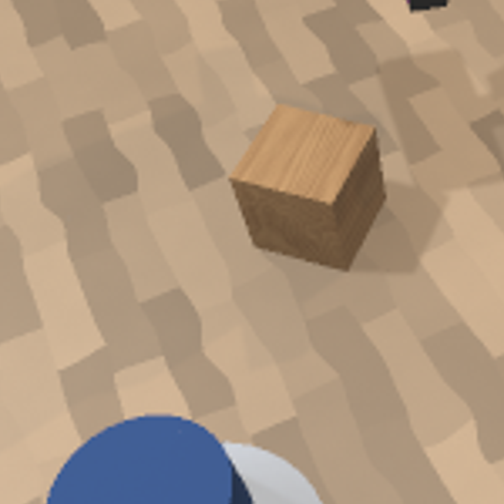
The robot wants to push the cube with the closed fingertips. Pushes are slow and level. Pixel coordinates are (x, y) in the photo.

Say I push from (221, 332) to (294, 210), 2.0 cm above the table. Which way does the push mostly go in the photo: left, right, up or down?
up

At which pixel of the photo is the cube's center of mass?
(313, 188)

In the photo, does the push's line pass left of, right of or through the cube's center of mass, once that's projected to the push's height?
Through it

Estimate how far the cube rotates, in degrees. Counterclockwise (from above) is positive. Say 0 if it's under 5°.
0
